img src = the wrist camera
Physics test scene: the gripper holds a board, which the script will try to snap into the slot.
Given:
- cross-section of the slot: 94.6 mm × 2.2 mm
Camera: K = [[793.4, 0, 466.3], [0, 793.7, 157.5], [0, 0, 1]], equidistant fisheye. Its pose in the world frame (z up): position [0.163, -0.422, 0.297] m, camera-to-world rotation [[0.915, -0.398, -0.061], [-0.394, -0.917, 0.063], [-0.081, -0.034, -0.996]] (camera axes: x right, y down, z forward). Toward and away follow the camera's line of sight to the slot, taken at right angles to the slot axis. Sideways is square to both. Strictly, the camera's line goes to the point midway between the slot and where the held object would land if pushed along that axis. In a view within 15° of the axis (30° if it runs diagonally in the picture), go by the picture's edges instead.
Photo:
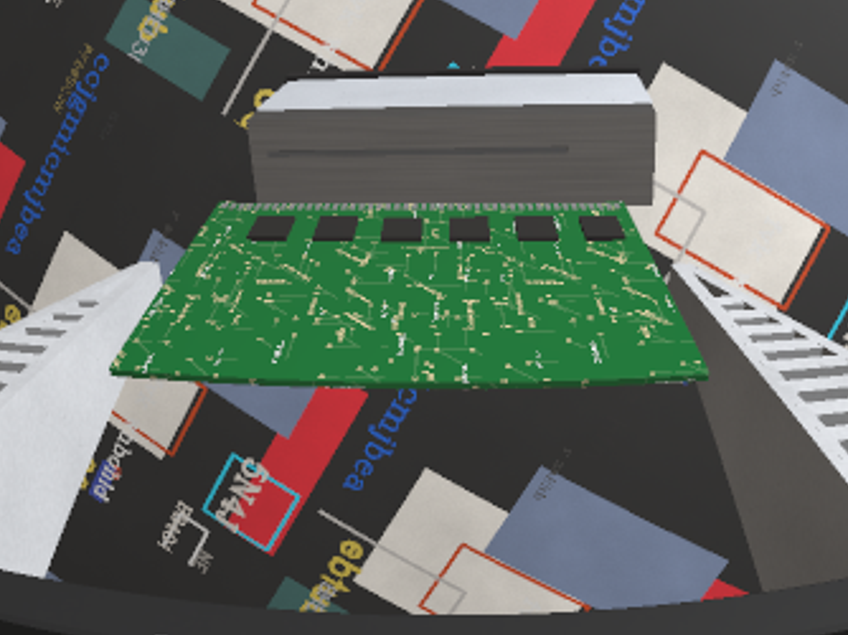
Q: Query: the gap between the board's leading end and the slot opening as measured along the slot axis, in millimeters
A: 64.3
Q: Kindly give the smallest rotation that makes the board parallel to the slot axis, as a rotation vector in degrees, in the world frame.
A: [-2, -4, -2]
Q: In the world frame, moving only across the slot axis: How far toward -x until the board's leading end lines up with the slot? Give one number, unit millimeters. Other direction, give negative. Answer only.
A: 13.1
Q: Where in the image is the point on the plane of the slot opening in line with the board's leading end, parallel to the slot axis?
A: (446, 124)
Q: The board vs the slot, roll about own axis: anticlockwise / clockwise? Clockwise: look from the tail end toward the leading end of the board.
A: Clockwise
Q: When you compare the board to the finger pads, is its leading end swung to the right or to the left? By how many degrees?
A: 0.0°
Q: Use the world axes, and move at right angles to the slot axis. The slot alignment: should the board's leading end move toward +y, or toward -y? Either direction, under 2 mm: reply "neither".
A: -y
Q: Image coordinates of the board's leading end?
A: (419, 206)
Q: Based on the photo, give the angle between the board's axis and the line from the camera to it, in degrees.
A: 22.9
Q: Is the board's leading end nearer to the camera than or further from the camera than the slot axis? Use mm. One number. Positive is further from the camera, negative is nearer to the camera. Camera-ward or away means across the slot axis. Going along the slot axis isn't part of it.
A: -12.1
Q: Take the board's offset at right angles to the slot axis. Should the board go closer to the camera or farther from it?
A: Farther
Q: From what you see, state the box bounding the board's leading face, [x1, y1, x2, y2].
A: [229, 202, 613, 208]
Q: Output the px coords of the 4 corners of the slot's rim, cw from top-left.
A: (272, 150), (561, 146), (561, 153), (273, 157)
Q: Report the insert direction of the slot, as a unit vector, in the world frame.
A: [0.14, 0.33, -0.93]
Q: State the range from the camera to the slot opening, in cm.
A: 24.5 cm
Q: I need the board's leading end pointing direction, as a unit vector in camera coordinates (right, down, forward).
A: [-0.02, -0.33, 0.94]
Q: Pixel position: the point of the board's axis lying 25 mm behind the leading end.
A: (414, 255)
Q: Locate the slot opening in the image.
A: (413, 151)
